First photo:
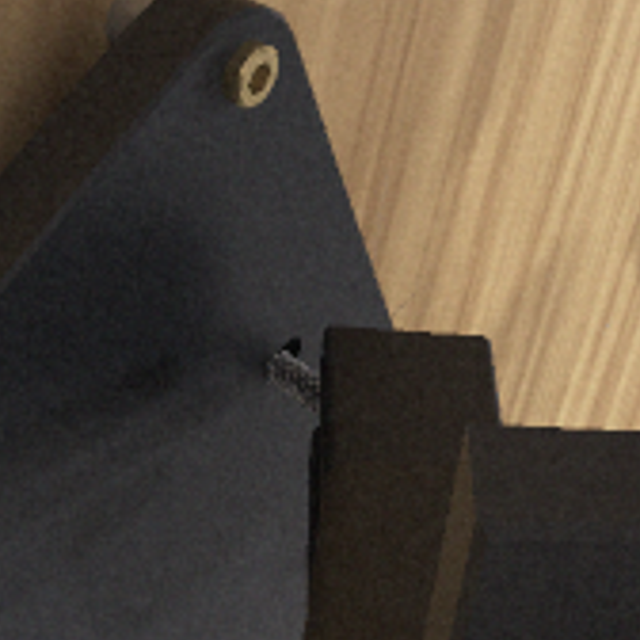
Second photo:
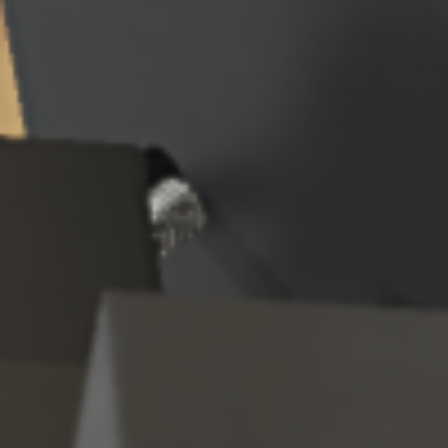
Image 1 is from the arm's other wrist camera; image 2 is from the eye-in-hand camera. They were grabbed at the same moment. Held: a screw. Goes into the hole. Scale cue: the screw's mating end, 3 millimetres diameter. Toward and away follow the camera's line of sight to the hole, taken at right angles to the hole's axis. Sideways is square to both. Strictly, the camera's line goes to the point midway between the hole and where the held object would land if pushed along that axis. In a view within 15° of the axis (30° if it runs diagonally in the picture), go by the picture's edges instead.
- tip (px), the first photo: [276, 367]
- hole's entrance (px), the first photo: [288, 354]
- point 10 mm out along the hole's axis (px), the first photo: [388, 410]
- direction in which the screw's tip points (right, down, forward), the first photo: [-0.77, -0.35, 0.53]
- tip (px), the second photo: [183, 205]
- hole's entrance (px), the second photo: [162, 178]
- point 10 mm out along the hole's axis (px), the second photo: [8, 249]
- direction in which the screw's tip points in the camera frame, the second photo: [0.69, -0.28, 0.67]
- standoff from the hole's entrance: 0.3 mm
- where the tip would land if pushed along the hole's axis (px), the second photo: [187, 203]
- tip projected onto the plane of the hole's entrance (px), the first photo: [273, 365]
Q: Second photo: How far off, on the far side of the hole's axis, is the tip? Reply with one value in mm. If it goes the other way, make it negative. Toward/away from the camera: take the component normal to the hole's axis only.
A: -1.1
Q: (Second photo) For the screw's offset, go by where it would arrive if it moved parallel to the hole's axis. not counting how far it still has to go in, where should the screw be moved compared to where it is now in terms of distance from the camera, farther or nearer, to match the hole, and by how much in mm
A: farther, 1.1 mm
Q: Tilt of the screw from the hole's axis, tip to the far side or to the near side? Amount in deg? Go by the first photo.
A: 6° to the far side
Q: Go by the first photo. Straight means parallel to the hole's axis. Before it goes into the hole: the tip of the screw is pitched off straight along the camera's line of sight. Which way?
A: Away from the lens
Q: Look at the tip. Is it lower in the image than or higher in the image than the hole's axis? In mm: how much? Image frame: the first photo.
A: 1.4 mm lower
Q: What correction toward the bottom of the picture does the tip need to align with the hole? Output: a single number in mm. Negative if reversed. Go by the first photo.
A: -1.4
